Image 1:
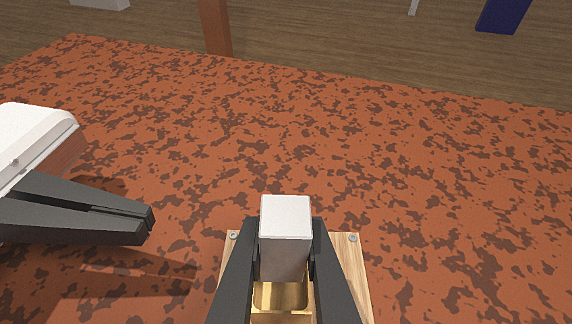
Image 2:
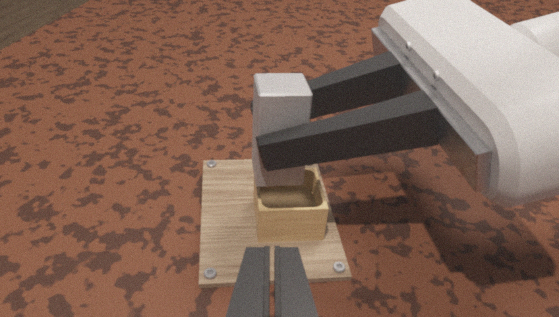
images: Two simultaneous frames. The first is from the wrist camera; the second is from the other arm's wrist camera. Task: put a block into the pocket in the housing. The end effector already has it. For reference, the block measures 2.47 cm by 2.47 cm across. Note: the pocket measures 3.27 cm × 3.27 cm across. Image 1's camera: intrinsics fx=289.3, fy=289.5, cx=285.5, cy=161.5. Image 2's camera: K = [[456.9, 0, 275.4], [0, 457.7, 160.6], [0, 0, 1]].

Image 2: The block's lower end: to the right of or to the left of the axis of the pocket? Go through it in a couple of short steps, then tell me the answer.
Tip at (276, 173), pocket at (289, 187)
Gap along the axis ≈ 10.2 mm
Pushed straight in, it lands at (275, 188)
Its miss has a component of 13.8 px to the left
Scale that way ≈ 1.84 px/mm
Offset = 13.8 / 1.84 = 7.5 mm
Answer: Left
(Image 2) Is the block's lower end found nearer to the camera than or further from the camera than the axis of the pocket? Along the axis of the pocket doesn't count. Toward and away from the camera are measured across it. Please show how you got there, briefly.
Image 2: tip at (276, 173), pocket at (289, 187)
Image 1: tip at (281, 262), pocket at (281, 281)
Let g be the gap along the axis, d the offset away from image 2's camera, and s the offset to the right in image 2
s ≈ -7.5 mm
In image 2 it looks 7.1 mm out along the axis: 0.78 g + 0.62 d + 0.01 s = 7.1
In image 1 it looks 0.4 mm across the axis (right is positive): 0.98 d - 0.21 s = 0.4
Solving: g = 10.2 mm, d = -1.2 mm
Answer: Nearer
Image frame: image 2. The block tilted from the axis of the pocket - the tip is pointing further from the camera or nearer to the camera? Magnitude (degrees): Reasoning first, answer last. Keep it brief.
Tip at (276, 173)
50 mm back along its center line: (282, 85)
If it were straight, that would be at (282, 87)
The difference has a component of 2.1 px further from the camera
At about 0.96 px/mm, that's 2.1 / 0.96 = 2.2 mm
Its rear end leans asin(2.2 / 50) = 3° that way, so its tip points nearer to the camera
Answer: 3° nearer
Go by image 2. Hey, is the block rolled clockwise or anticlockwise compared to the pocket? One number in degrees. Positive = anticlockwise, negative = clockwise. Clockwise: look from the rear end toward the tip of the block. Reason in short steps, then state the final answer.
Across its tip, its midline runs from (255, 173) to (297, 172)
Matched to the pocket, that would run from (255, 173) to (298, 172)
So it's rolled about 1° anticlockwise
Answer: 1
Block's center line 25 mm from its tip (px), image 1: (283, 241)
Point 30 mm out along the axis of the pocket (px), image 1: (280, 259)
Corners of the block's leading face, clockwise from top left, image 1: (263, 244), (299, 245), (301, 281), (261, 281)
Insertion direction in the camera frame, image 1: [-0.01, 0.70, 0.72]
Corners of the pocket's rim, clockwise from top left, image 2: (257, 170), (313, 169), (324, 206), (262, 208)
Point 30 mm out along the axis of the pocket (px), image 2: (293, 141)
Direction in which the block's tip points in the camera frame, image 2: [-0.05, 0.84, 0.54]
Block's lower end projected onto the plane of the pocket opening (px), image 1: (281, 269)
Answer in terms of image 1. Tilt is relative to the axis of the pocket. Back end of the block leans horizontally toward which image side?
Right
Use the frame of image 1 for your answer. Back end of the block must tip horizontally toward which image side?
Left
